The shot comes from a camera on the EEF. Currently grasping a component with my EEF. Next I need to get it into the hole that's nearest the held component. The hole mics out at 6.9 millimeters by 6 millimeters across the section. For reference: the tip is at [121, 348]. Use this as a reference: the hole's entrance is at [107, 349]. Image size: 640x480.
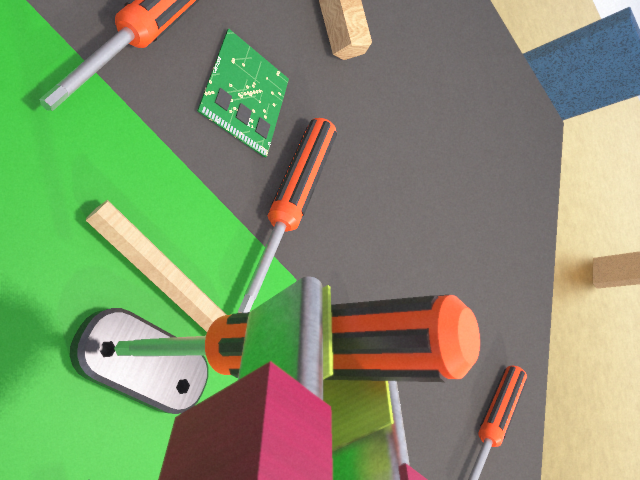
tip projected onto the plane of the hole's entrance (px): [107, 349]
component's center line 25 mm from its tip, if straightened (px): [152, 346]

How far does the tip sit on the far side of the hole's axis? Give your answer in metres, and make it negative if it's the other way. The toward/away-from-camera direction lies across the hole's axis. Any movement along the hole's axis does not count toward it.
0.000

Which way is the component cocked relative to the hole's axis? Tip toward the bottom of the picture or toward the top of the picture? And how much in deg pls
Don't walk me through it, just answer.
up, 1°
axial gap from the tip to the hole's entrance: 0.013 m
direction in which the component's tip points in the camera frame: [-0.79, 0.15, 0.60]
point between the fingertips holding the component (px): [322, 329]

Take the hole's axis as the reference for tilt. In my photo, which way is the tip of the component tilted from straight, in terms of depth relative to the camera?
Toward the camera

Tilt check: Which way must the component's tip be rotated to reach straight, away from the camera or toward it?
The tip must be rotated 8° away from the camera.
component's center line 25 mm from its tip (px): [161, 347]
